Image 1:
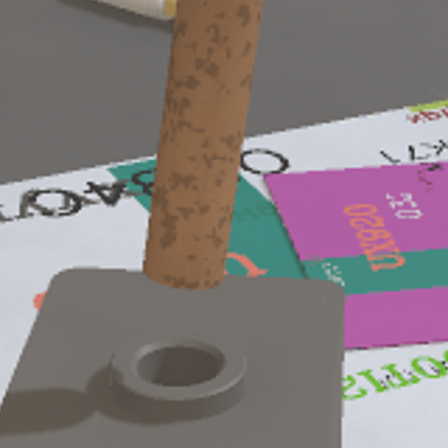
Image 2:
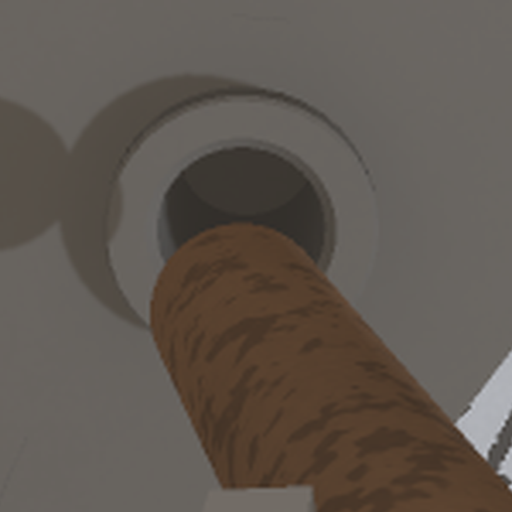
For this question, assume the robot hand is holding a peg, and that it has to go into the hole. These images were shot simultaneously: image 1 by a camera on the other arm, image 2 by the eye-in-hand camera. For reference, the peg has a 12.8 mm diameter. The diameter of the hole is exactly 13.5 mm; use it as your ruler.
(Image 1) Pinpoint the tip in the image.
(183, 273)

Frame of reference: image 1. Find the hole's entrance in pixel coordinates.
(178, 362)

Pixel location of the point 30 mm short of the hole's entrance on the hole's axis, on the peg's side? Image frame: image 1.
(175, 193)

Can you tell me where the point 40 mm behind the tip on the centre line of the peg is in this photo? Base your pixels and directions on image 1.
(216, 28)

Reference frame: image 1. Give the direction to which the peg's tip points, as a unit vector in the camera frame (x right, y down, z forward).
[-0.15, 0.93, 0.35]

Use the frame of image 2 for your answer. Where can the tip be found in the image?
(238, 310)

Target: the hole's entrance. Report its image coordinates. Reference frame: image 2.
(241, 232)

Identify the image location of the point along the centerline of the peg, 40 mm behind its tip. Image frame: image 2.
(347, 479)

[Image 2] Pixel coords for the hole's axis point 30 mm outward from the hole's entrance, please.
(234, 331)

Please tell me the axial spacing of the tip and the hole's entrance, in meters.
0.0170 m

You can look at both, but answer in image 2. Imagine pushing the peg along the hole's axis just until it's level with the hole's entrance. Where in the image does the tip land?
(241, 256)

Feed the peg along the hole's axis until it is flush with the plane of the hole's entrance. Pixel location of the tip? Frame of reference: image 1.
(184, 367)

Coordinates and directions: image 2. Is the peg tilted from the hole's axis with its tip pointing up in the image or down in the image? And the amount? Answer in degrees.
down, 1 deg

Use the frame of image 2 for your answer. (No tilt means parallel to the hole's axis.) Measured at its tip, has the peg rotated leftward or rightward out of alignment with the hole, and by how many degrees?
Leftward, 10°

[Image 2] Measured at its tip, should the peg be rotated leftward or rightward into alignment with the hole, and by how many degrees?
Rightward, 10°

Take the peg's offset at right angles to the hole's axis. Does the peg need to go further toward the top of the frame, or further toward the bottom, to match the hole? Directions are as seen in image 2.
Further toward the top

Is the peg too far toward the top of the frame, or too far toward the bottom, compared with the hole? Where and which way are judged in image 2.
Too far toward the bottom

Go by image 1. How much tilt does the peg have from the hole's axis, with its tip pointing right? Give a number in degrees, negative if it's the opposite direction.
-8

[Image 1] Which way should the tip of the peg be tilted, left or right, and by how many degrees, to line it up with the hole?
Right, 8 degrees
